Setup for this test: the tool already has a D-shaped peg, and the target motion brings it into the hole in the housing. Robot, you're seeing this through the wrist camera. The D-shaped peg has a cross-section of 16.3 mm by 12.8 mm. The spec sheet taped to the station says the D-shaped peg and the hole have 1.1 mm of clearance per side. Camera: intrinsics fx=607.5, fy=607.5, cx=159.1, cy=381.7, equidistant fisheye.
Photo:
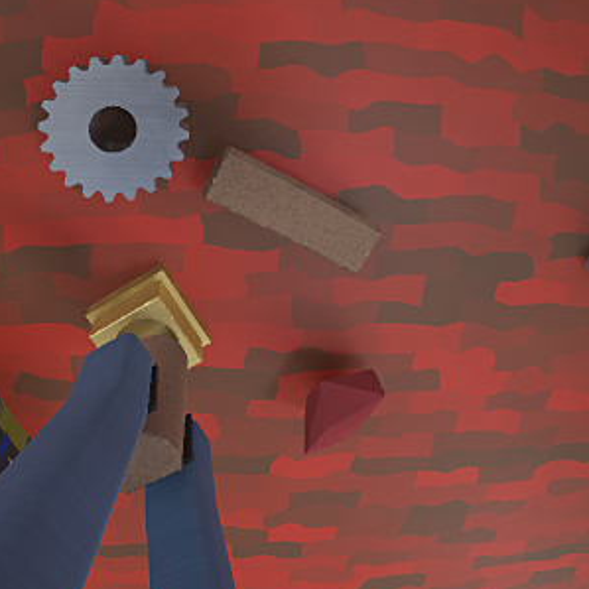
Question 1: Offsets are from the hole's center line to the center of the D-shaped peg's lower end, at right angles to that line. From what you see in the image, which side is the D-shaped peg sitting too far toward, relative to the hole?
The right

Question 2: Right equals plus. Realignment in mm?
-3.6 mm

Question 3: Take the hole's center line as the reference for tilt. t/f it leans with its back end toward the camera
true

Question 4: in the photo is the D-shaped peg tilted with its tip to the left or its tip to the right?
right
